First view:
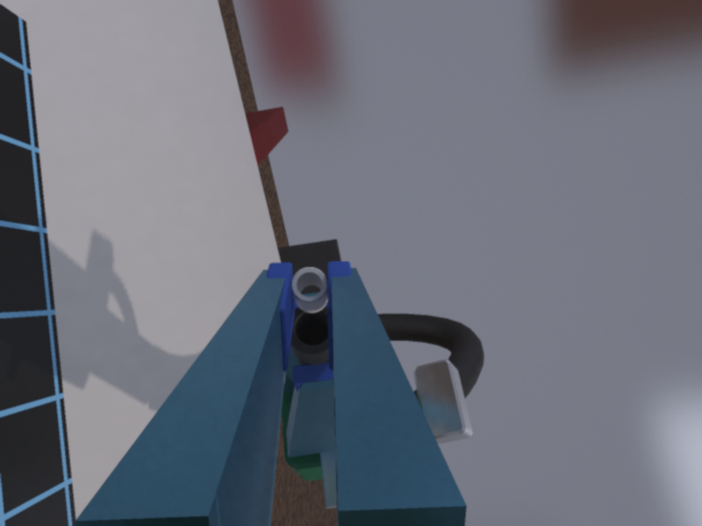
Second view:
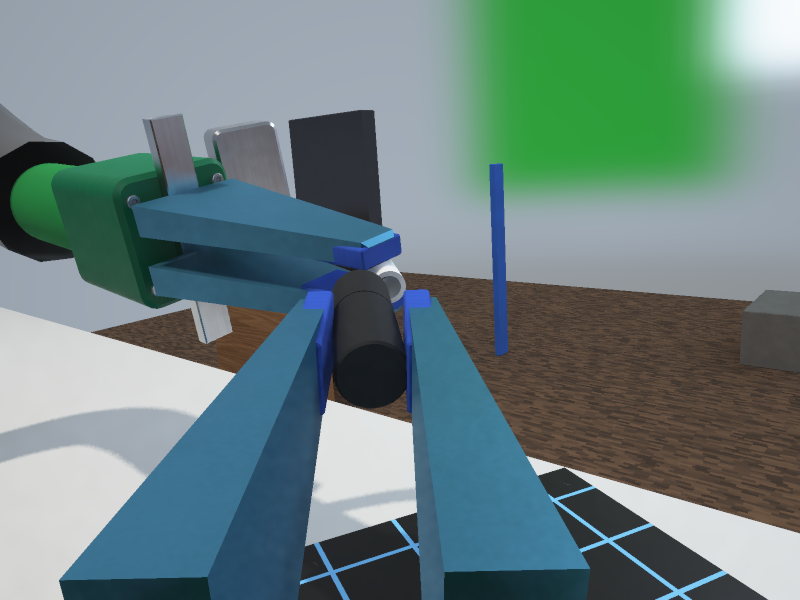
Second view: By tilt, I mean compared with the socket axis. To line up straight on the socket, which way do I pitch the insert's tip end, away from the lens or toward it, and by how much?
Toward the lens, 1.8°

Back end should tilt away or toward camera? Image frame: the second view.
away

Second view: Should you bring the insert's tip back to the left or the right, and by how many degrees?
The left, 5.7°

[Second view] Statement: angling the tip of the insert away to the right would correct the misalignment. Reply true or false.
false

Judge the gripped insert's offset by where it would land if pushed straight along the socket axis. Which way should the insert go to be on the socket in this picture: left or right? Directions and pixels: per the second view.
left
